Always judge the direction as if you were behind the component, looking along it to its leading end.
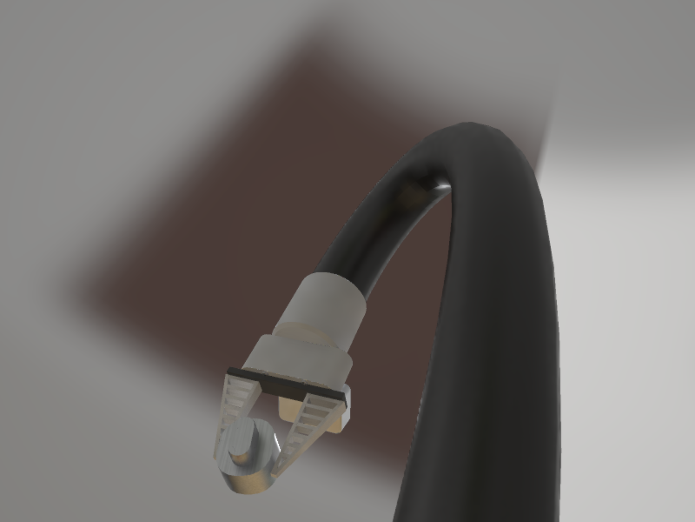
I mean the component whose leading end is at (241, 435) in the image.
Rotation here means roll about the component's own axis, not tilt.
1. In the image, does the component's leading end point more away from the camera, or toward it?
toward
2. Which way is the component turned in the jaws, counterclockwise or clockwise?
clockwise
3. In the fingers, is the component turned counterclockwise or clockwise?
clockwise
